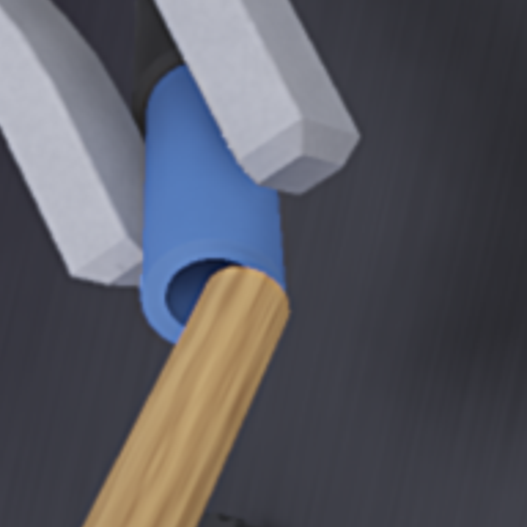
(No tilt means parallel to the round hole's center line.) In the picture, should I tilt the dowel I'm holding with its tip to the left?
Yes
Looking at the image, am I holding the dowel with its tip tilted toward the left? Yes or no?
No
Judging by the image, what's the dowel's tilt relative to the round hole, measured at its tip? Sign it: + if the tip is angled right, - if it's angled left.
18°
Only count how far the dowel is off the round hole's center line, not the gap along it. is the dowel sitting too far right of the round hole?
yes
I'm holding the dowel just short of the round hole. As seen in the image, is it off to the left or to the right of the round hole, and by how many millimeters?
To the right, 2.7 mm
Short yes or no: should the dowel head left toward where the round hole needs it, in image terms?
Yes
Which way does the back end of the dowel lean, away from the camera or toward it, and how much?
Toward the camera, 2 degrees.
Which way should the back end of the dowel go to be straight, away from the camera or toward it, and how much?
Away from the camera, 2 degrees.
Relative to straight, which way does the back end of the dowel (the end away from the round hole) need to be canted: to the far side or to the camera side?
Far side
